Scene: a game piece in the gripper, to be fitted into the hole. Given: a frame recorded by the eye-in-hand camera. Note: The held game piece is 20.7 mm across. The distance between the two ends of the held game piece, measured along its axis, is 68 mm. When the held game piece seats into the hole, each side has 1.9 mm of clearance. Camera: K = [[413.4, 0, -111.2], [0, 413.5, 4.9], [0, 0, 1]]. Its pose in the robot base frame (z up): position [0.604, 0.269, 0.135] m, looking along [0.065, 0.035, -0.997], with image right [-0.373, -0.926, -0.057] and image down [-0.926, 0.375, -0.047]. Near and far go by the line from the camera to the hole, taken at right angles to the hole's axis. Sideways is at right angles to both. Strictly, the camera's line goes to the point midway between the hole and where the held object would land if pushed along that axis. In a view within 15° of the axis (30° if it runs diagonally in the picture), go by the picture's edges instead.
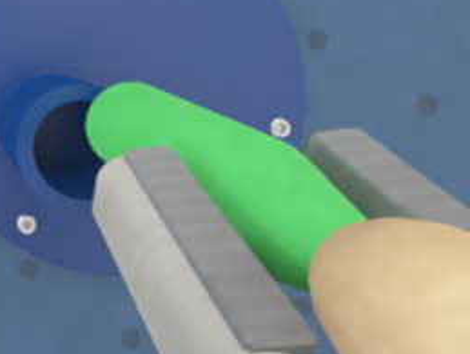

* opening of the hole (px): [83, 149]
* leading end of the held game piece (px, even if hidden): [130, 124]
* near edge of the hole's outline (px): [39, 124]
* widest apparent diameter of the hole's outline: 102 px
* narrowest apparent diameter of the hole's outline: 98 px
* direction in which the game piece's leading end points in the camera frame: [0.06, -0.04, 1.00]
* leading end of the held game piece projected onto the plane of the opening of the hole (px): [121, 120]

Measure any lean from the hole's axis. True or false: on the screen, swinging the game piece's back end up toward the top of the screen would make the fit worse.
False

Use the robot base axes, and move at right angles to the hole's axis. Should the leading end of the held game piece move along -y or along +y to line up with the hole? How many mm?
11.4 mm +y

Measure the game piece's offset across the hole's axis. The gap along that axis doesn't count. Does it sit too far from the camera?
Yes.

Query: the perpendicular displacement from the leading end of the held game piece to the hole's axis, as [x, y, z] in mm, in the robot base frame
[-3.3, 11.4, 0.0]

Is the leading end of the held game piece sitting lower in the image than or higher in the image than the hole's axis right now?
higher

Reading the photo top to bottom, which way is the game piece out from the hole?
Toward the top

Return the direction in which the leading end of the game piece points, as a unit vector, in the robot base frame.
[0.09, -0.04, -1.00]
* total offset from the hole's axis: 11.9 mm
